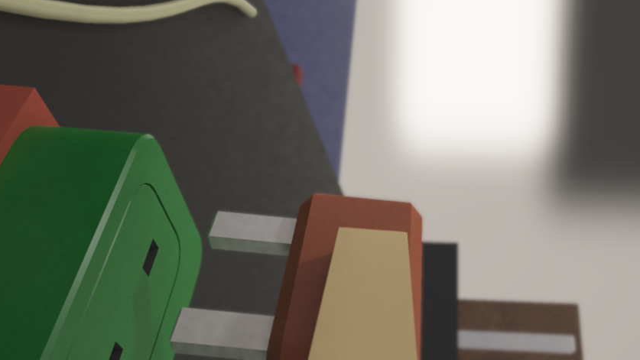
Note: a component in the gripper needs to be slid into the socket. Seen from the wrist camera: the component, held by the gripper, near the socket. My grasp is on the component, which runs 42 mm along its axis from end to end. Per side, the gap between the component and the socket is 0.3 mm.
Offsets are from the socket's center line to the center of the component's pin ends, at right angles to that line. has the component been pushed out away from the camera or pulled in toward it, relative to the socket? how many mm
pulled in toward the camera, 10.7 mm
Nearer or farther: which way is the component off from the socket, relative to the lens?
Nearer
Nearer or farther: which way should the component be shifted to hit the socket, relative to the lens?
Farther
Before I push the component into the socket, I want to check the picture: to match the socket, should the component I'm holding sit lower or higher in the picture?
lower
